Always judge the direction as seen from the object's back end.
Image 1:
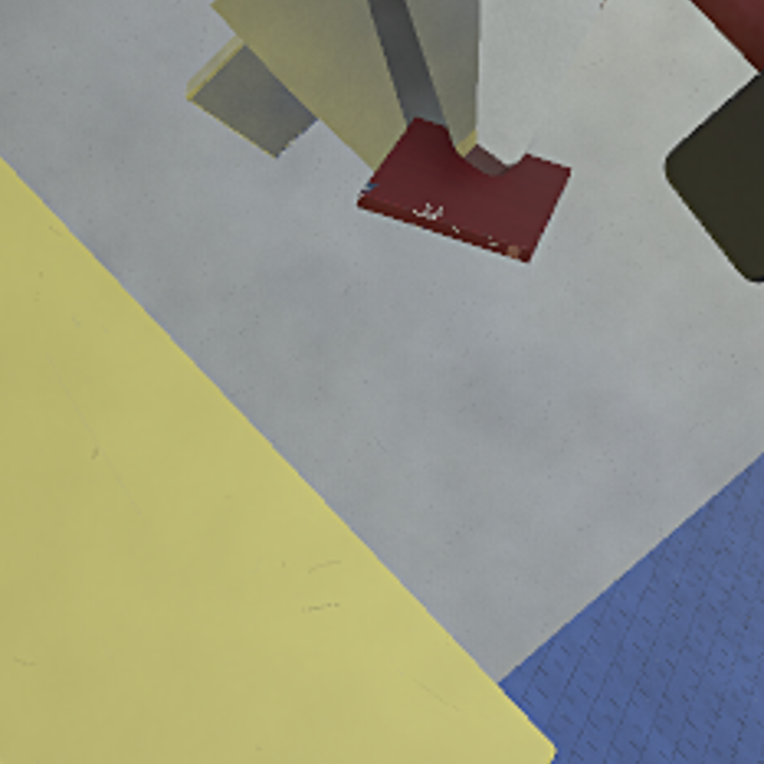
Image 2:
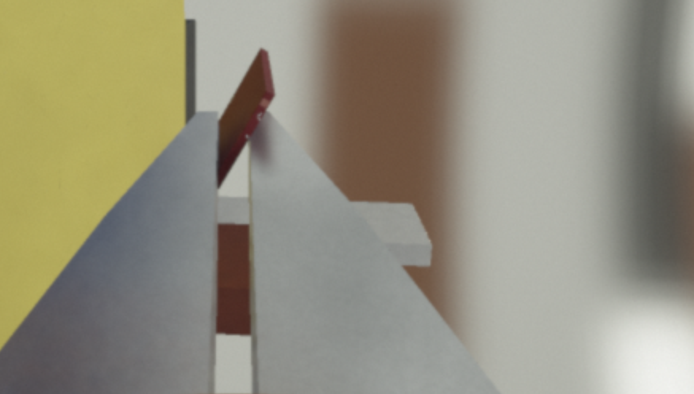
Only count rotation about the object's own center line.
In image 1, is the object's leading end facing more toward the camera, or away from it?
toward
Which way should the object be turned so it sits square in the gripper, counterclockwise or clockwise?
counterclockwise
